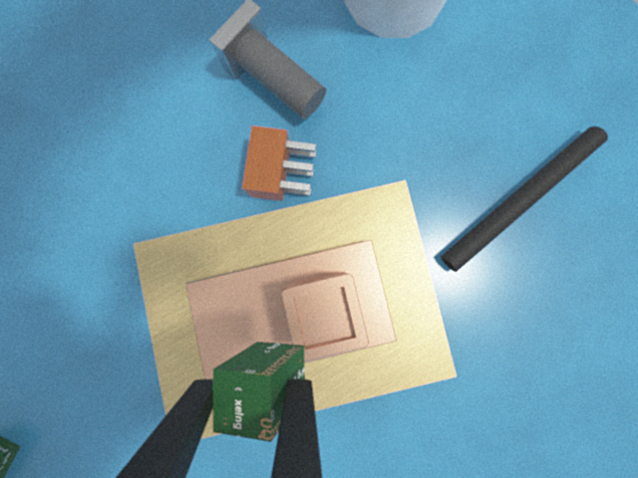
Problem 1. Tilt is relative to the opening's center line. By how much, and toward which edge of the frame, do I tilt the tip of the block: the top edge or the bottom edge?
4° toward the bottom edge
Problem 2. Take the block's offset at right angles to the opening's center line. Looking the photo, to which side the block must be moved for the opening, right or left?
Right
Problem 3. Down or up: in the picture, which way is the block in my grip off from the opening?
down
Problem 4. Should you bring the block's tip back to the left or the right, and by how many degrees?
The left, 16°
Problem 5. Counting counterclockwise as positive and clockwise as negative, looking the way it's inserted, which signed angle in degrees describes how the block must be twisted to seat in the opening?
13°
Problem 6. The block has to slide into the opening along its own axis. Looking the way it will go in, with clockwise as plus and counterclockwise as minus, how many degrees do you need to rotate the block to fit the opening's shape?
-13°
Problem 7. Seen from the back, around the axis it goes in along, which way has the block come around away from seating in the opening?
Clockwise
